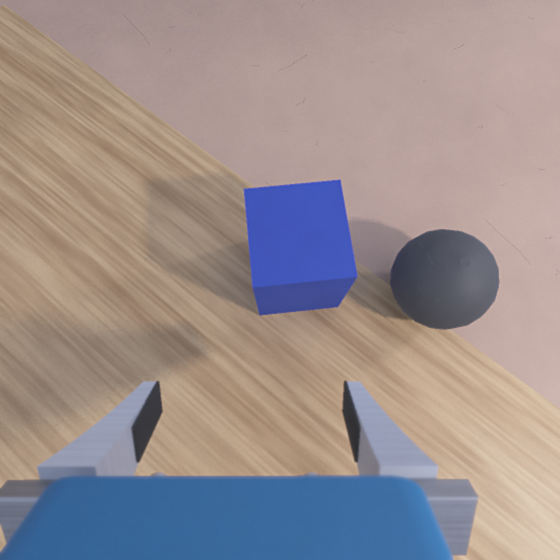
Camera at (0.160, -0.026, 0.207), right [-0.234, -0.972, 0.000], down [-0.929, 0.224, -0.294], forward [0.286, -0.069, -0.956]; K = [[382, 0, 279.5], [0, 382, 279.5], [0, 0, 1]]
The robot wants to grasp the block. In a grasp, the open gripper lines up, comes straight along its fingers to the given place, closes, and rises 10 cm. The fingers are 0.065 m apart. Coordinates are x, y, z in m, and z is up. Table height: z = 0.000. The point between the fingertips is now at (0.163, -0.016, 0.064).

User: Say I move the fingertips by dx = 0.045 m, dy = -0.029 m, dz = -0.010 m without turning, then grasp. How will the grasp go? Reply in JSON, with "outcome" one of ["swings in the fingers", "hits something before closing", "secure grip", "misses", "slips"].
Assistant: {"outcome": "secure grip"}
